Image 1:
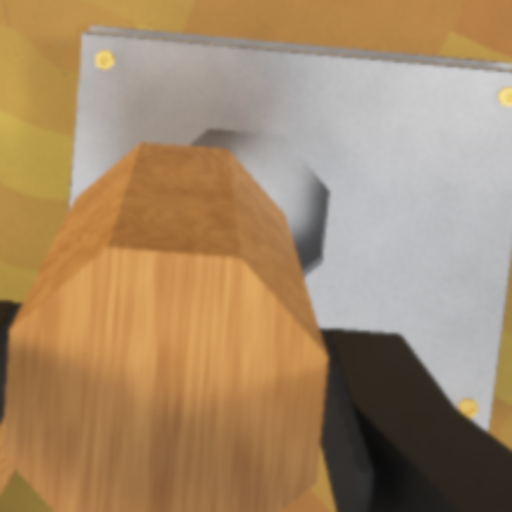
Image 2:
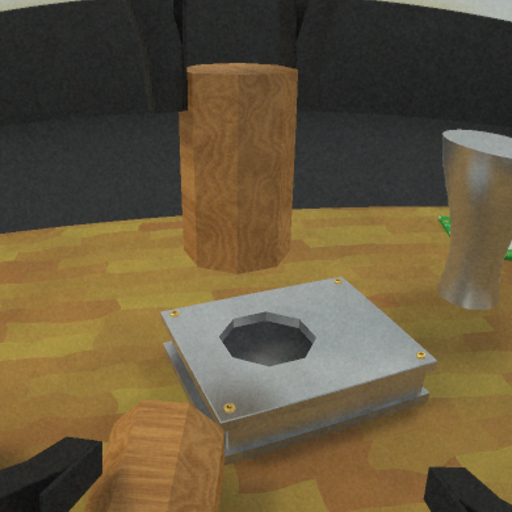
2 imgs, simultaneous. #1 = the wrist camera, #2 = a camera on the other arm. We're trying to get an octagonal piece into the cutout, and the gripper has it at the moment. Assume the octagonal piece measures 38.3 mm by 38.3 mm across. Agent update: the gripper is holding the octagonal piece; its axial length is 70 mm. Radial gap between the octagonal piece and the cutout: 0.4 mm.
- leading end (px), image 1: (176, 247)
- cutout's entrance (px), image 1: (237, 218)
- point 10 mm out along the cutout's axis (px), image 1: (239, 230)
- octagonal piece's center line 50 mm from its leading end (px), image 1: (168, 346)
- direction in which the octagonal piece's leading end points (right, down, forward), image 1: [0.06, -0.12, 0.99]
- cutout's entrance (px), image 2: (267, 337)
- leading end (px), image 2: (237, 250)
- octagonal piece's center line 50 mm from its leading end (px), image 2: (237, 123)
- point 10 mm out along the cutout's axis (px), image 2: (268, 317)
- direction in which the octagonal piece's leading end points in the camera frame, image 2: [-0.01, 0.83, 0.56]
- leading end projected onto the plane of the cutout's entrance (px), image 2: (236, 338)
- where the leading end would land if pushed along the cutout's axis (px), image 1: (181, 196)
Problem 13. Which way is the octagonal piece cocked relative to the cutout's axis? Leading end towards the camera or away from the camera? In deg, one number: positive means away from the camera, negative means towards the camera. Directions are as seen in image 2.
0
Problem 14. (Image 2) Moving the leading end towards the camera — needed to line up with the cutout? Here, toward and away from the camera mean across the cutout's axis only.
no
